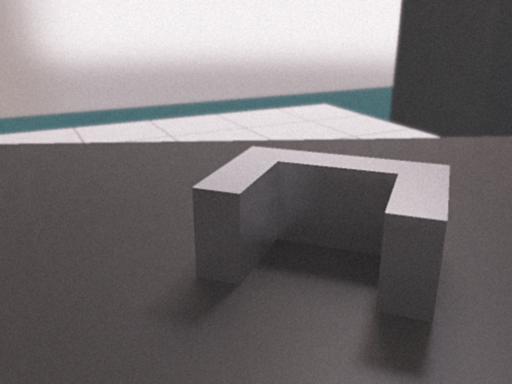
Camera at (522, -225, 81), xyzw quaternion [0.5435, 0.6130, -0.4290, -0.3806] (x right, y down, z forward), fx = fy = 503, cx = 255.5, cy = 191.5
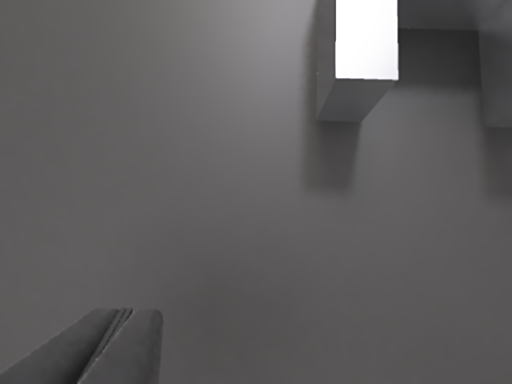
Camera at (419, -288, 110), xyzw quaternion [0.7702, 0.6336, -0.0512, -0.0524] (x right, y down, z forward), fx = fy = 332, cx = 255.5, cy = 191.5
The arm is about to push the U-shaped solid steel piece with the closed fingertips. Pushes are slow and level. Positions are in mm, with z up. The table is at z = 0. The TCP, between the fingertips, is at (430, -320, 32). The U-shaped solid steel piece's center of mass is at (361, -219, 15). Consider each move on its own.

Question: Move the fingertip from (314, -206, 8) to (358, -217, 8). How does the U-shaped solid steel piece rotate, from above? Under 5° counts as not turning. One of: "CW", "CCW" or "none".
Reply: none

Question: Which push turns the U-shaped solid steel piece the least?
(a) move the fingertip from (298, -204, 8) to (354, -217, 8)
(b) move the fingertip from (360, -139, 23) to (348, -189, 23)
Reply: (a)
